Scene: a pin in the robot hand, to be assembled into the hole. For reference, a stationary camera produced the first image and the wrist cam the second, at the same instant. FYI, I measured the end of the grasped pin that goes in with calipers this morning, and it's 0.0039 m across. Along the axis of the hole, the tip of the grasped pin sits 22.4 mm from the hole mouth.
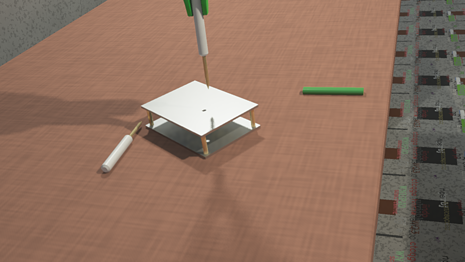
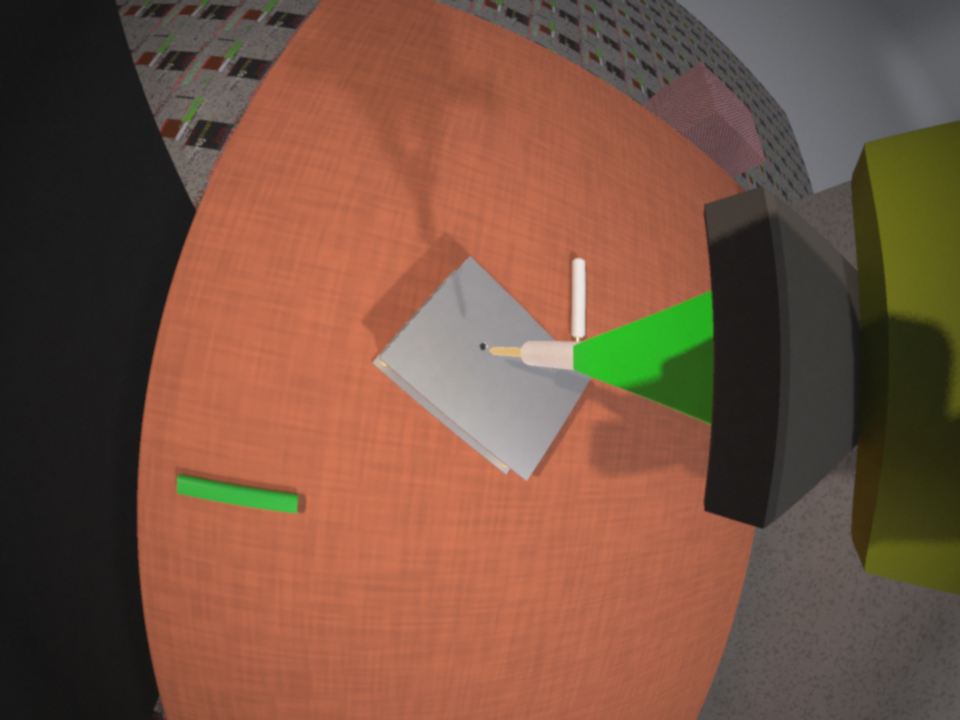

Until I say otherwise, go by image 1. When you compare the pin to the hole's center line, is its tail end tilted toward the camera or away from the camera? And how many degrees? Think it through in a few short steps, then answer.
If it were straight, the pin would be seen about 65° from end-on
It's seen about 74° from end-on
Its tail end leans 74 - 65 = 9° away from the camera, so its leading end points toward the camera
Answer: away, 9°
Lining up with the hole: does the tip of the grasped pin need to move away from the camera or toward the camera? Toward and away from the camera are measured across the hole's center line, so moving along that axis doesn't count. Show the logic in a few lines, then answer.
Image 1: leading end at (208, 89), hole at (204, 110)
Image 2: leading end at (489, 350), hole at (483, 346)
Let g be the gap along the axis, d the offset away from image 1's camera, and s the offset to the right in image 1
s ≈ 8.3 mm
In image 1 it looks 21.6 mm out along the axis: 0.89 g + 0.45 d = 21.6
In image 2 it looks 2.9 mm across the axis (down is positive): 1.0 d - 0.07 s = 2.9
Solving: g = 22.5 mm, d = 3.5 mm
Answer: toward
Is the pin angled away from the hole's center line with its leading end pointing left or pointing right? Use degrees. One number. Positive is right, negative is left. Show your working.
Leading end at (208, 89)
50 mm back along its center line: (202, 42)
If it were straight, that would be at (201, 45)
The difference has a component of 1.1 px right
At about 0.97 px/mm, that's 1.1 / 0.97 = 1.1 mm
Its tail end leans asin(1.1 / 50) = 1° that way, so its leading end points left
Answer: -1
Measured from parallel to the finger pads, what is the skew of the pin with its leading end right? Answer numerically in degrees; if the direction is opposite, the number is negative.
+1
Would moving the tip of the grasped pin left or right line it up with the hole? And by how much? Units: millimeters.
left, 8.3 mm
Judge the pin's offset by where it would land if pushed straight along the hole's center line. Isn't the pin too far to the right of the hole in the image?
Yes
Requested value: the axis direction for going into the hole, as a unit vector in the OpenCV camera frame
[0.12, 0.86, 0.50]
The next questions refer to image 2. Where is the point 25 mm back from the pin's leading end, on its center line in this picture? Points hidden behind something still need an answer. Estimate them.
(514, 352)
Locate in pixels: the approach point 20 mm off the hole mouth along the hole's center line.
(499, 341)
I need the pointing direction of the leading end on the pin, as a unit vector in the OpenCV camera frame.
[-0.42, -0.04, 0.91]
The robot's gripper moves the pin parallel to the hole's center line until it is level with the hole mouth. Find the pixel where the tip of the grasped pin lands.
(471, 355)
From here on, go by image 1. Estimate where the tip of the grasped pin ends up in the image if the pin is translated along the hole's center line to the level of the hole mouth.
(211, 107)
